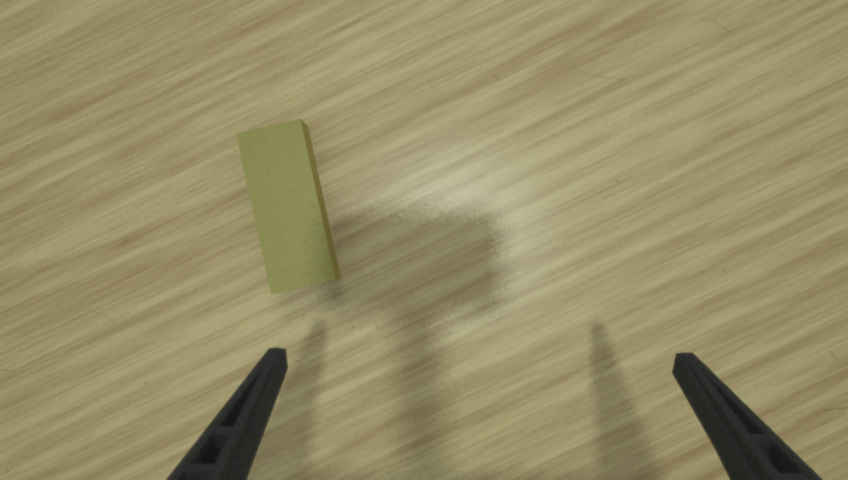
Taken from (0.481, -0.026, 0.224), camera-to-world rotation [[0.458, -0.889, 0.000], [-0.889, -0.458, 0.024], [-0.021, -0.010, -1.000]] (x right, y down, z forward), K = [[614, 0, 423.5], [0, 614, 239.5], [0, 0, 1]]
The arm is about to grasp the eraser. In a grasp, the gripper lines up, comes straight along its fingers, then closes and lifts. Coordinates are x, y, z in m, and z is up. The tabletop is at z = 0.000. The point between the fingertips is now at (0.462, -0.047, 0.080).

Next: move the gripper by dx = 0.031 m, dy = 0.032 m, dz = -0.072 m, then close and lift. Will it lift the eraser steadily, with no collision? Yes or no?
No

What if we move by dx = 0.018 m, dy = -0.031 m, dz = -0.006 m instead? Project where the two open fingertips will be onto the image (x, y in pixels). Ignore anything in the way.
(438, 348) and (812, 352)

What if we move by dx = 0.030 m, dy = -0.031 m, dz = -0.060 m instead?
(456, 288) and (731, 290)

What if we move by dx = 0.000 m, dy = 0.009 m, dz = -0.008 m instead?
(262, 335) and (628, 339)

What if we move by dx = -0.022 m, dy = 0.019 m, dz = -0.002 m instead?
(176, 402) and (555, 407)
